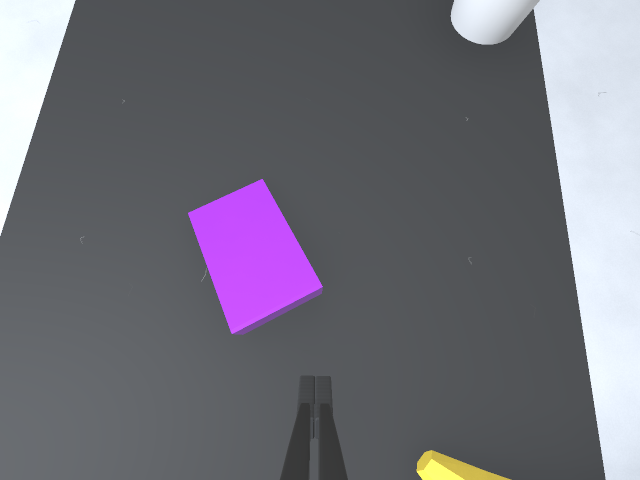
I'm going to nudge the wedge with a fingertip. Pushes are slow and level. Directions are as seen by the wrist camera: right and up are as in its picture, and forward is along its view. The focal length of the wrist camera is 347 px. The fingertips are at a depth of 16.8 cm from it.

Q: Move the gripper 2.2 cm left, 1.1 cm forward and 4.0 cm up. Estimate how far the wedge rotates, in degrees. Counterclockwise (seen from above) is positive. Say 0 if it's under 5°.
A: 0

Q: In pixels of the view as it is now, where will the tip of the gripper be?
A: (272, 297)

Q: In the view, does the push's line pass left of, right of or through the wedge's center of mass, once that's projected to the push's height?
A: Through it
